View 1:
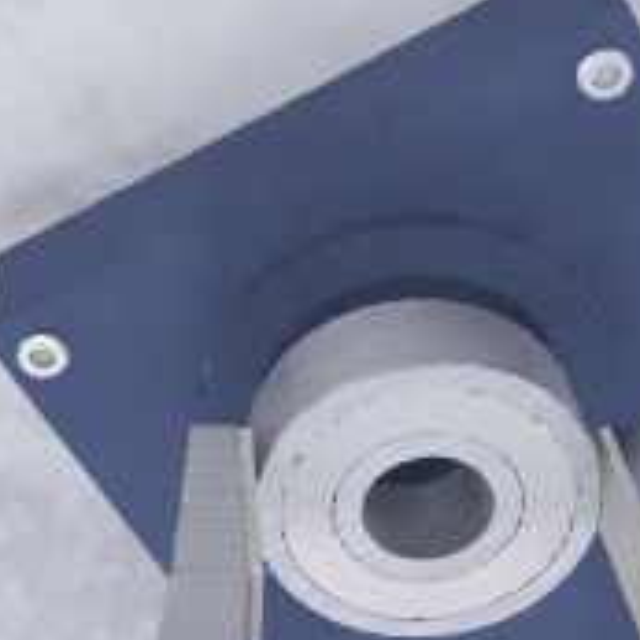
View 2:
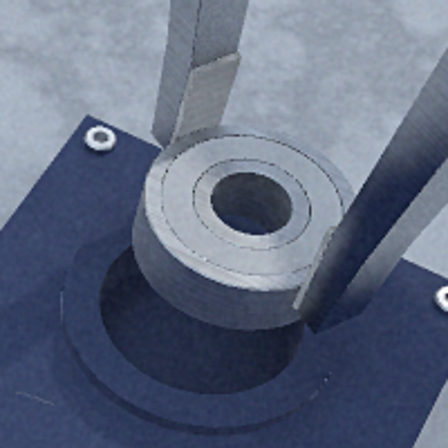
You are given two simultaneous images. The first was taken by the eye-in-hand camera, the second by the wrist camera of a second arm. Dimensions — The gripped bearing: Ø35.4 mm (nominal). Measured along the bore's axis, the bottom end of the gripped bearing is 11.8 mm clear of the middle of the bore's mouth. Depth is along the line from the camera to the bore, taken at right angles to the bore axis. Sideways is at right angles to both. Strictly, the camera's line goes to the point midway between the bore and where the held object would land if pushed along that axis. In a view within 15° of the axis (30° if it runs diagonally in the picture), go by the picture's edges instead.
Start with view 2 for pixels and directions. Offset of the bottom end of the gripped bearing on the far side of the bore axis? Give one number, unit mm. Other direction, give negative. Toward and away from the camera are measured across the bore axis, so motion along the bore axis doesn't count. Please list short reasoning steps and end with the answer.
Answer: View 2: leading end at (235, 245), bore at (201, 309)
View 1: leading end at (410, 436), bore at (410, 405)
Let g be the gap along the axis, d the offset away from view 2's camera, and s the offset to the right in view 2
s ≈ 1.7 mm
In view 2 it looks 11.9 mm out along the axis: 0.63 g + 0.77 d = 11.9
In view 1 it looks 3.2 mm out along the axis: 0.64 g - 0.69 d - 0.32 s = 3.2
Solving: g = 12.0 mm, d = 5.7 mm
Answer: 5.7

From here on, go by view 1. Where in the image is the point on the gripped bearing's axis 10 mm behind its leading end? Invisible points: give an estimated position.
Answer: (426, 503)

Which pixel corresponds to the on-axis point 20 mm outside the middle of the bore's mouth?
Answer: (442, 531)

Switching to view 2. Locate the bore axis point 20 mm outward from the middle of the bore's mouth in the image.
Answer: (228, 234)

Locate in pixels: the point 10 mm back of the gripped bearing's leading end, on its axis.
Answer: (250, 206)

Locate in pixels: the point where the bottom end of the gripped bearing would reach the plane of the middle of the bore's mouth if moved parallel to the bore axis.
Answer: (219, 288)

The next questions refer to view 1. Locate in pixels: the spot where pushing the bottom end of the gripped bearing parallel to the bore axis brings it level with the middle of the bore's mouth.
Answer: (393, 367)
